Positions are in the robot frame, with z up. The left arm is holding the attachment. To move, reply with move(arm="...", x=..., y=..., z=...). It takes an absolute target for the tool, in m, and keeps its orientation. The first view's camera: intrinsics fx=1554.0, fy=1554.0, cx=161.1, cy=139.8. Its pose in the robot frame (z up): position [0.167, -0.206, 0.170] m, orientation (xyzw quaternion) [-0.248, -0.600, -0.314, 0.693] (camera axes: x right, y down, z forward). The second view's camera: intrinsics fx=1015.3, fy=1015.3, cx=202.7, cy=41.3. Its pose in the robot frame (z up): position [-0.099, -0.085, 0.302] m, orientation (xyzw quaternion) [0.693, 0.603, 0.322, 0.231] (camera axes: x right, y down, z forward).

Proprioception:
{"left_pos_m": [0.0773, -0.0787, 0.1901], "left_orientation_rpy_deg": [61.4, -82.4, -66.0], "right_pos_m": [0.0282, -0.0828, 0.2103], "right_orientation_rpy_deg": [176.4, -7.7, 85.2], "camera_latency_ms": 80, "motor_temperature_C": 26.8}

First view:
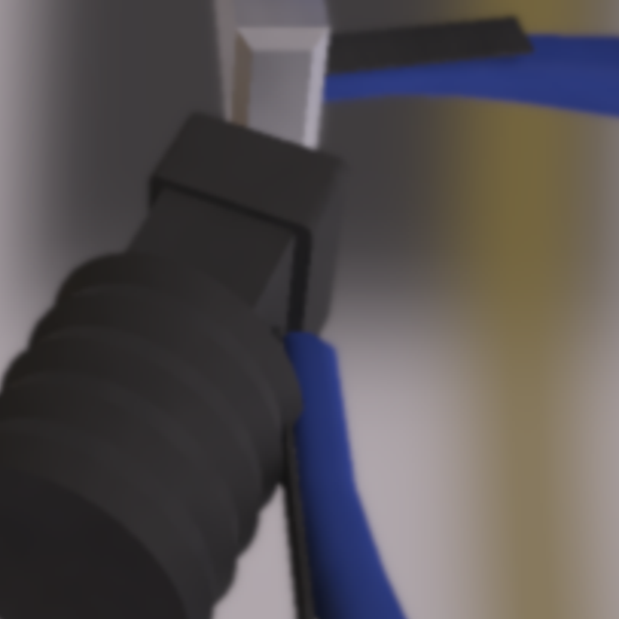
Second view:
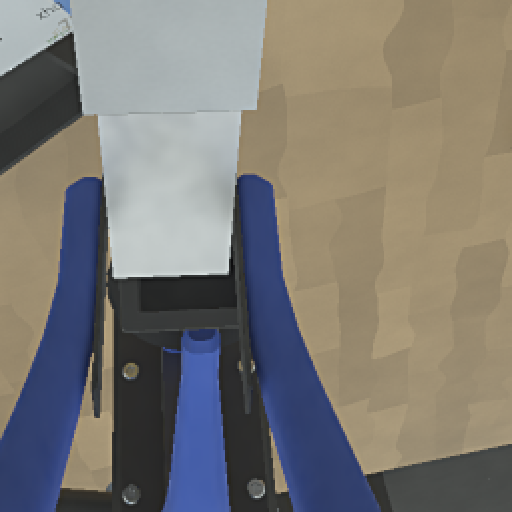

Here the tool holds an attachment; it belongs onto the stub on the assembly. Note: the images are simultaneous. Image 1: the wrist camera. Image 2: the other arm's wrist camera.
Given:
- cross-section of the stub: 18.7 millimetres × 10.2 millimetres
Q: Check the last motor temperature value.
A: 26.8 C
